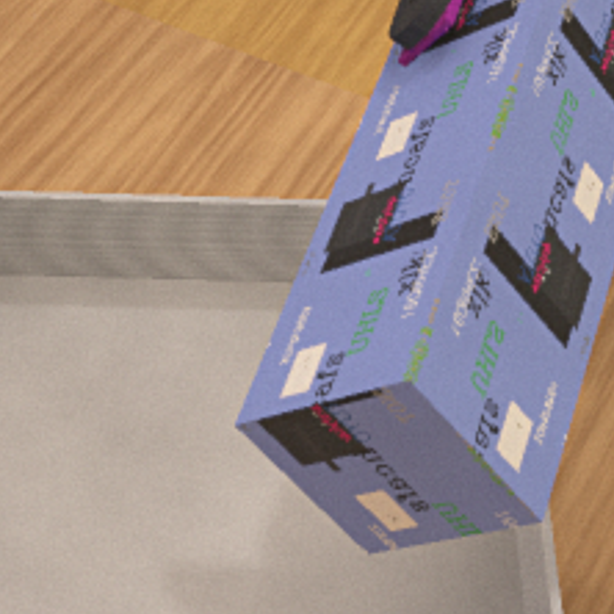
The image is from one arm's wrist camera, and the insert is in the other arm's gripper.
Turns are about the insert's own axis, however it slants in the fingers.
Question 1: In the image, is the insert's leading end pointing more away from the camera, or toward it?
Toward
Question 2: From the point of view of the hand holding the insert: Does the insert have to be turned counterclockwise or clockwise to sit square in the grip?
Clockwise
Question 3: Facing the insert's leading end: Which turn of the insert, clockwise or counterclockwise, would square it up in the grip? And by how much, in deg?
Counterclockwise, 17.5°
